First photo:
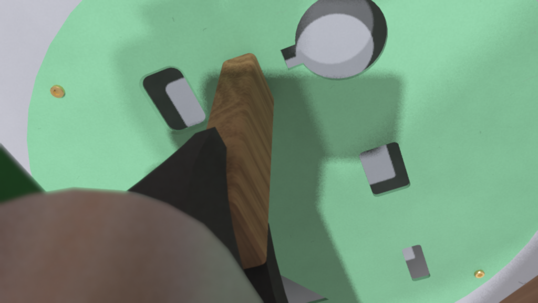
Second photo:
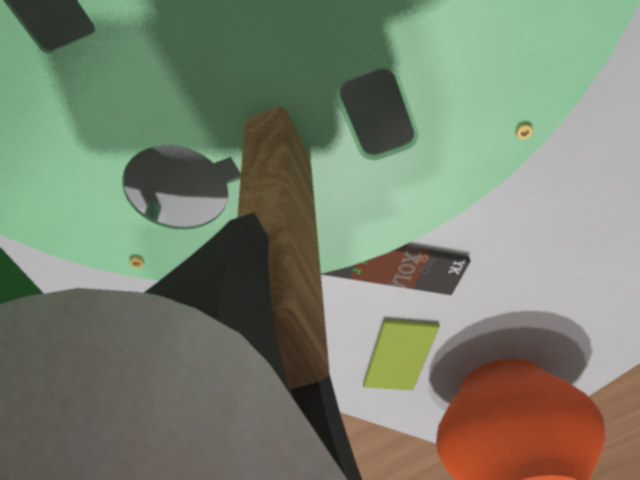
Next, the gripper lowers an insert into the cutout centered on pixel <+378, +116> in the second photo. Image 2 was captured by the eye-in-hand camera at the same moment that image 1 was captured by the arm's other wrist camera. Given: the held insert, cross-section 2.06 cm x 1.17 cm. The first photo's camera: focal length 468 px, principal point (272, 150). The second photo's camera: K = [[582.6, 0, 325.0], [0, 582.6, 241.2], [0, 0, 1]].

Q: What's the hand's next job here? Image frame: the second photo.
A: Swing the insert's tail end 2 degrees left, pivoting on its tip. Move the insert 26.3 mm right and 6.1 mm toward the camera. Then guide it straight in.

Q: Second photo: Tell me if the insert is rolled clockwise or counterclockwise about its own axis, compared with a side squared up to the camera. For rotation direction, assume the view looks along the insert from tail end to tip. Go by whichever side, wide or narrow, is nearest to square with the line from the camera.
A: Counterclockwise

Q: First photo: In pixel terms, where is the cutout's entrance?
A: (174, 101)

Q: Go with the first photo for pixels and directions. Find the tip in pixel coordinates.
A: (249, 82)

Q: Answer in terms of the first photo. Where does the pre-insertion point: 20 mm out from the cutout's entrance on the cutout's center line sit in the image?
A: (164, 133)

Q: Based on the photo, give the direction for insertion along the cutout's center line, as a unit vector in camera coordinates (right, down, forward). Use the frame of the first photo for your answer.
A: [-0.01, -0.58, 0.81]

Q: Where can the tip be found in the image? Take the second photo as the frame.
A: (278, 143)

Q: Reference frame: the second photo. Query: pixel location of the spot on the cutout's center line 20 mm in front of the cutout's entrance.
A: (386, 159)

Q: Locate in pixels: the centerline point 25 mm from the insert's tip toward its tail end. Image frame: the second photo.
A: (279, 199)

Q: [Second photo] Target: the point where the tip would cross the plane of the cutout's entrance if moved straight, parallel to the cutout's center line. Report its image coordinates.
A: (279, 142)

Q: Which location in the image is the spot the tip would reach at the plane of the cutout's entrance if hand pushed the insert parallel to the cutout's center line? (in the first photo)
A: (249, 81)
